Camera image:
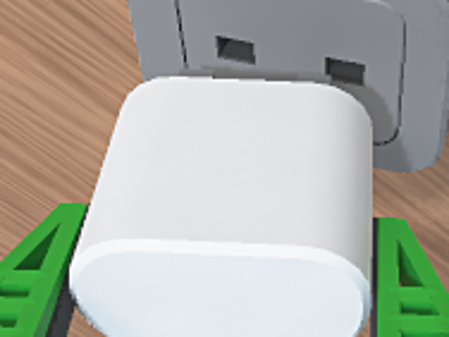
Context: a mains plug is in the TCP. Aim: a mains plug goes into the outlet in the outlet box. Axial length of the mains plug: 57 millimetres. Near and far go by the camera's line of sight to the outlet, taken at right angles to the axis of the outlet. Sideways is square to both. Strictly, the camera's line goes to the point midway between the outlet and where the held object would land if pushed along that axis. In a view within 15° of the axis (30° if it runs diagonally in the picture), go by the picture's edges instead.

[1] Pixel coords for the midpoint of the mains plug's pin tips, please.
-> (256, 79)
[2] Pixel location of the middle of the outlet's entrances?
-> (289, 61)
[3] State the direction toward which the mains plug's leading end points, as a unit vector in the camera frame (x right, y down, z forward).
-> [0.02, -0.70, 0.72]
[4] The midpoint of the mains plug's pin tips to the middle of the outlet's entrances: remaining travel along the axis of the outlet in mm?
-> 5.7 mm
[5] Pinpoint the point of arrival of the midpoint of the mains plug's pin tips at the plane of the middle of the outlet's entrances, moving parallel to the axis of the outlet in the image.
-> (265, 60)
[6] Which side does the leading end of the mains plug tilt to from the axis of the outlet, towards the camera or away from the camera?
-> away
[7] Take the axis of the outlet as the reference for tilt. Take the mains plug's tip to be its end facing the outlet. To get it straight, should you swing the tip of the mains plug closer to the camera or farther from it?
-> closer
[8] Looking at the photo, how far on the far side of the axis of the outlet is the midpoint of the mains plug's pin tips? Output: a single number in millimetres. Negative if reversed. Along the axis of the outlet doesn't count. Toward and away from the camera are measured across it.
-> 2.7
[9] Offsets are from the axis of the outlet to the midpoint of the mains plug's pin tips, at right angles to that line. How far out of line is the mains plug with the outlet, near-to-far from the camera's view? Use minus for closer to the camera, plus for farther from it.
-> +2.7 mm
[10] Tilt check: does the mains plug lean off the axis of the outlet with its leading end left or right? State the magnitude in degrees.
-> 11° left
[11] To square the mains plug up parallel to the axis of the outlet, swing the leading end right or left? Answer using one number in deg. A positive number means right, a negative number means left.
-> 11
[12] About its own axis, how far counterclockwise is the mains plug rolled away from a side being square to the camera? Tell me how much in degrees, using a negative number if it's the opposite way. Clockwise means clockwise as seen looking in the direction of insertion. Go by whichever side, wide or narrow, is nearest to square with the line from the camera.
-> 9
